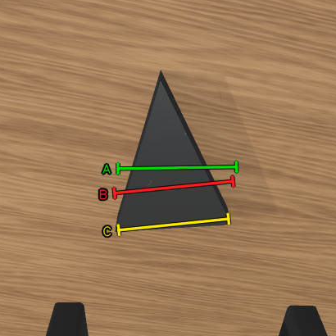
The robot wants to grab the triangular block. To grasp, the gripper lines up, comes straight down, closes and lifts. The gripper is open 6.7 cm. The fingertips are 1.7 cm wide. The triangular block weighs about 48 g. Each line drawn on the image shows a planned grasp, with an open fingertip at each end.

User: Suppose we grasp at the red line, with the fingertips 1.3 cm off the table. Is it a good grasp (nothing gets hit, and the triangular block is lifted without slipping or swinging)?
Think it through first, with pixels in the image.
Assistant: Open fingertips: (114, 193) and (232, 181)
Way in: clear.
The fingers overlap it by 0.5 cm from their tips.
Width at the pads: 5.5 cm
Once gripped, the pads press on it about 20° from head-on.
Weight: about 48 g
Center of mass: (169, 178), 0.4 cm horizontally from the middle of where it's gripped
The pads can hold that.
Answer: Yes.
